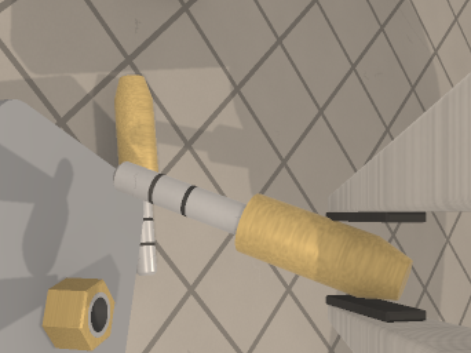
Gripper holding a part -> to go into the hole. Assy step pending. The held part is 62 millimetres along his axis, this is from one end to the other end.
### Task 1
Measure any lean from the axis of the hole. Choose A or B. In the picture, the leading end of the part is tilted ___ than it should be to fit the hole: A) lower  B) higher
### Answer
B
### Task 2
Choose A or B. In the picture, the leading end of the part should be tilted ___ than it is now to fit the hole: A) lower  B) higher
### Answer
A
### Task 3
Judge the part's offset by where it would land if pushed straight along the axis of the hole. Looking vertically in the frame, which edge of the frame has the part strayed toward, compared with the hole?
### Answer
The top edge
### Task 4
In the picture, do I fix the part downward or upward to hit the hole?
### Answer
Fix it downward in the picture.
